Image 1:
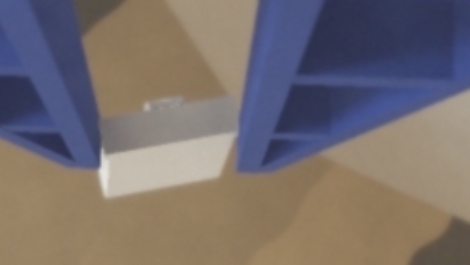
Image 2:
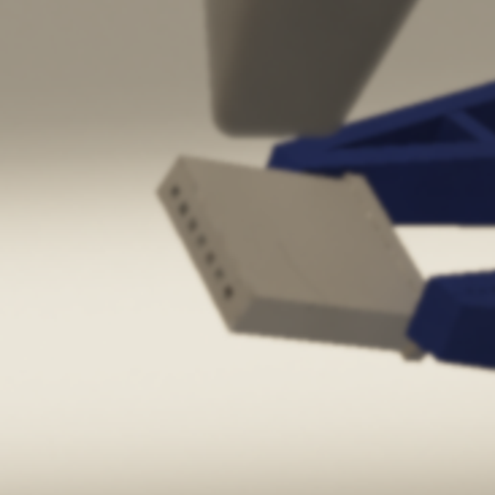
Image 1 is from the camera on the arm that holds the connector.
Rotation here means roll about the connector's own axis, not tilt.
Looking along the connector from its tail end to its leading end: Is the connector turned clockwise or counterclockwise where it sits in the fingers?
counterclockwise

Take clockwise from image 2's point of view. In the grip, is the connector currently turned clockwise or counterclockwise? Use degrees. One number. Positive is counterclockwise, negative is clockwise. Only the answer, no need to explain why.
-14
